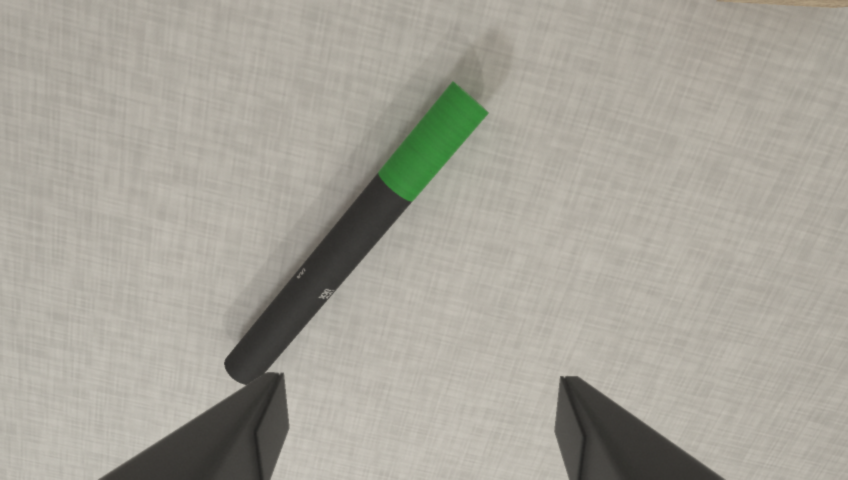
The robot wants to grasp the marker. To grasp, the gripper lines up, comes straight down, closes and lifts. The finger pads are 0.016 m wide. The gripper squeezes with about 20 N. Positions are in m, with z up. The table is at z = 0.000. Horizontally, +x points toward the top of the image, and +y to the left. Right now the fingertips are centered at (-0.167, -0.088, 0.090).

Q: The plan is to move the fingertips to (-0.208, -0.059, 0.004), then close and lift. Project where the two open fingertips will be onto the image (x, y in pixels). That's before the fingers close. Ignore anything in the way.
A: (277, 351) and (431, 353)

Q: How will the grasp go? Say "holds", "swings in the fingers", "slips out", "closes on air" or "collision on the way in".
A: collision on the way in
